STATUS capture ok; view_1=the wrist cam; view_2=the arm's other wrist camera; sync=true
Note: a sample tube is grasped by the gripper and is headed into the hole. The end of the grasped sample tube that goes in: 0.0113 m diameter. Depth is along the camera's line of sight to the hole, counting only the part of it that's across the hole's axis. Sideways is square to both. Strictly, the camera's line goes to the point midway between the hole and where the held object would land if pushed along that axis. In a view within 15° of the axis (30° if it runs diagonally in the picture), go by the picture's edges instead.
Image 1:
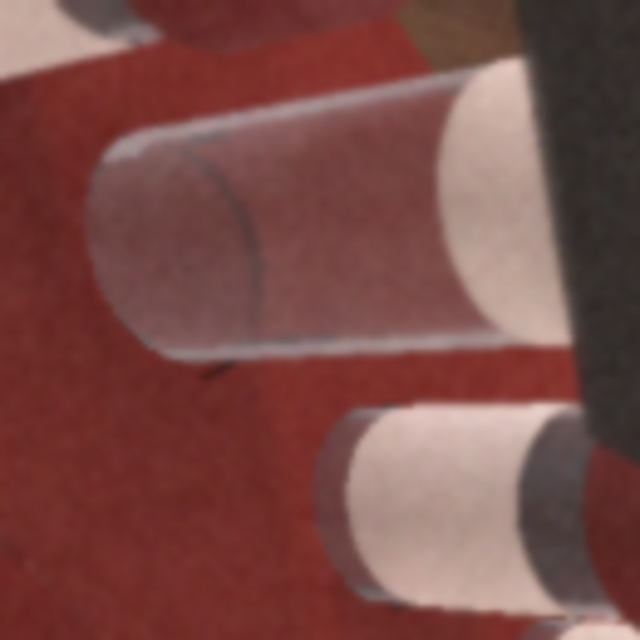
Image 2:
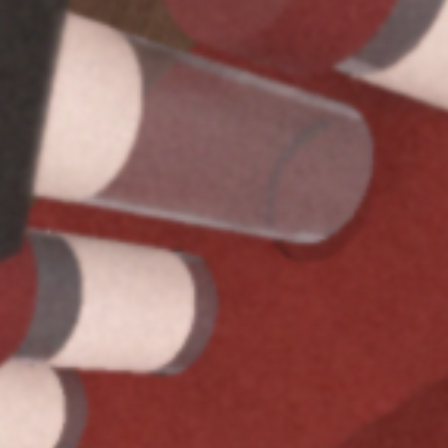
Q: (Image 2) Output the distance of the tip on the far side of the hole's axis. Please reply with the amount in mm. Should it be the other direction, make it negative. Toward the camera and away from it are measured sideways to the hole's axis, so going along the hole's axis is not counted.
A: -0.6

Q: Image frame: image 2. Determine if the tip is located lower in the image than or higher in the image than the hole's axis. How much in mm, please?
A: Higher, 1.3 mm

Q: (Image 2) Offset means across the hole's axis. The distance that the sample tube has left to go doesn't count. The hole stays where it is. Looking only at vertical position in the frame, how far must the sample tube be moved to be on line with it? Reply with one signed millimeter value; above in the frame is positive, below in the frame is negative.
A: -1.3 mm
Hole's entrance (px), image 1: [177, 263]
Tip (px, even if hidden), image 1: [167, 249]
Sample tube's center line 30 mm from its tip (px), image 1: [453, 215]
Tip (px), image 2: [321, 175]
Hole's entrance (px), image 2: [319, 191]
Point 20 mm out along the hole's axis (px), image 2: [202, 164]
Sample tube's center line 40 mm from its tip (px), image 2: [57, 108]
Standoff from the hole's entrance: 1.4 mm
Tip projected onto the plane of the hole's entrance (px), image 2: [329, 177]
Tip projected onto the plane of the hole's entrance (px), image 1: [156, 250]
